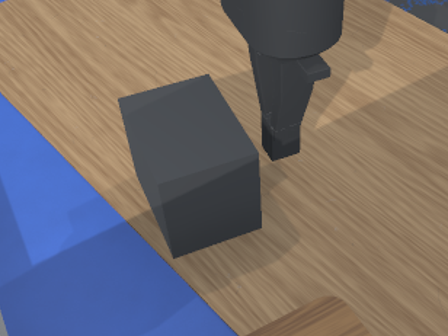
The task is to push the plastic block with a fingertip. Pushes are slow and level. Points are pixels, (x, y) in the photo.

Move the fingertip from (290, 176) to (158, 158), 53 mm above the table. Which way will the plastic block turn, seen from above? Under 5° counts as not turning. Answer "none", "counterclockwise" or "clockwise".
clockwise
